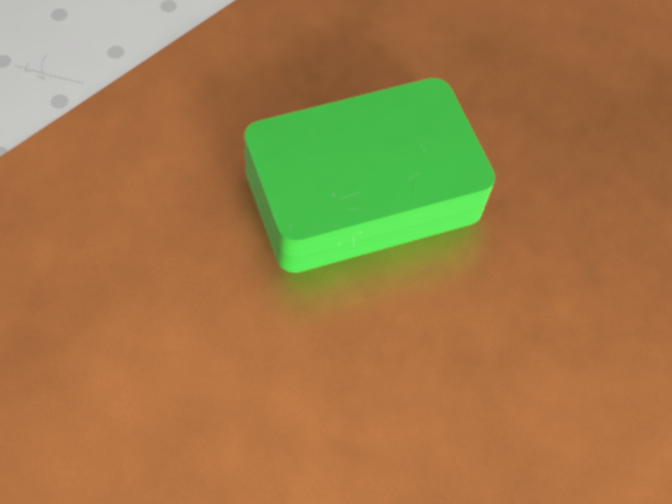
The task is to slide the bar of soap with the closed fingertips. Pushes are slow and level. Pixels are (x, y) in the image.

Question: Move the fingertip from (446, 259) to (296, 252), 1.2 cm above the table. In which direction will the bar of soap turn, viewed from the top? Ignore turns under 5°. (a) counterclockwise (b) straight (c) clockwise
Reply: c
